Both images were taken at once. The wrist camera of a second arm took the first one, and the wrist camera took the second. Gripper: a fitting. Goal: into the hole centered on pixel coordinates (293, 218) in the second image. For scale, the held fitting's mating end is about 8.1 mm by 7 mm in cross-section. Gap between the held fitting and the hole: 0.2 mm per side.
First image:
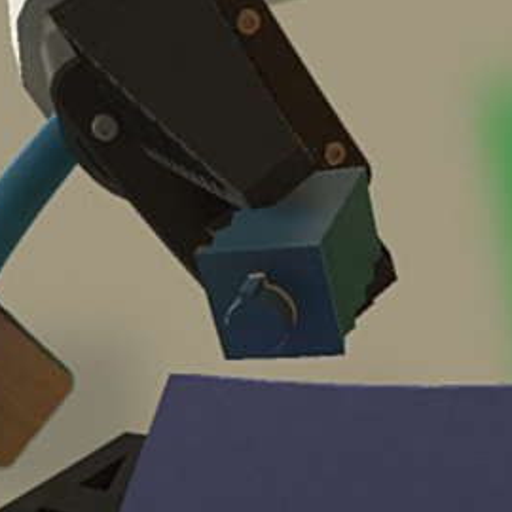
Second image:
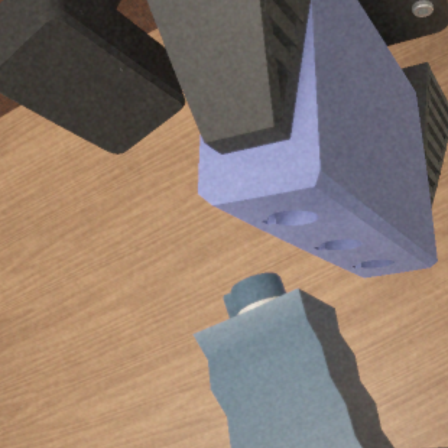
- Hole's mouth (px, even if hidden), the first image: (312, 423)
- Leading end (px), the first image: (255, 327)
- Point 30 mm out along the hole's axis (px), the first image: (350, 232)
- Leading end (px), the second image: (254, 283)
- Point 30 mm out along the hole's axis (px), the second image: (302, 424)
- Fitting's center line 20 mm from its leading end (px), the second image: (308, 425)
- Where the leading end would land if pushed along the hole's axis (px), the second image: (253, 206)
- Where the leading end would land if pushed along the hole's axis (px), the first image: (233, 405)

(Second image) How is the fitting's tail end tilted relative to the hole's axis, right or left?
Right

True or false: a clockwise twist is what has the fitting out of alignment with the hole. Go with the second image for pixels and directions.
True

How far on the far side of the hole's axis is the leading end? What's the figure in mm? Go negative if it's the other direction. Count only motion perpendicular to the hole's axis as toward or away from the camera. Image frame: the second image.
-6

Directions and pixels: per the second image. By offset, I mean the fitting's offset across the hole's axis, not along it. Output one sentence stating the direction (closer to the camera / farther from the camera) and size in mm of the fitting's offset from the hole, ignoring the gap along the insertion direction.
The fitting is 6 mm closer to the camera.

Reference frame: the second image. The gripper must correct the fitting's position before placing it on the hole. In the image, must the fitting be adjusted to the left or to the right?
To the right

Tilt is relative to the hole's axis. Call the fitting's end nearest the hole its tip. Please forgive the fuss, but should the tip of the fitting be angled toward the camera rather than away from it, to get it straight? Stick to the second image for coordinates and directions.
Yes

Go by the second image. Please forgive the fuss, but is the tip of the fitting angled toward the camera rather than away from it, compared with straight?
No

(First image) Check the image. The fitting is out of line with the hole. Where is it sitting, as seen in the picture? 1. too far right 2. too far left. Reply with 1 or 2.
2
